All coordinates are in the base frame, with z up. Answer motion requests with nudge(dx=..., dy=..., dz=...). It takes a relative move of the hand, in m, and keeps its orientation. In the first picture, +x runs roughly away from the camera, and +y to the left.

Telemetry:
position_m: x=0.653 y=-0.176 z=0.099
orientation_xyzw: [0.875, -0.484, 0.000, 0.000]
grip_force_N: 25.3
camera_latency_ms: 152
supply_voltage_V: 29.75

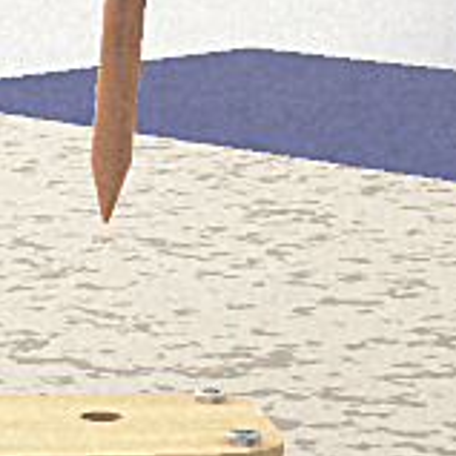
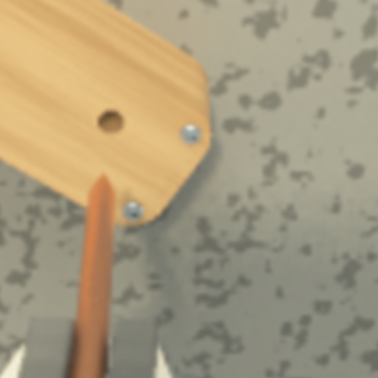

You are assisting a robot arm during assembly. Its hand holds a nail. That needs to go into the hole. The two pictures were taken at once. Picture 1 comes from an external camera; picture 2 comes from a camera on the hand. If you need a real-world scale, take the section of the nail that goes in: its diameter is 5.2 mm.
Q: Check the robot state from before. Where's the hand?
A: x=0.653 y=-0.176 z=0.099

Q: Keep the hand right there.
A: nudge(dx=0.000, dy=0.000, dz=0.000)
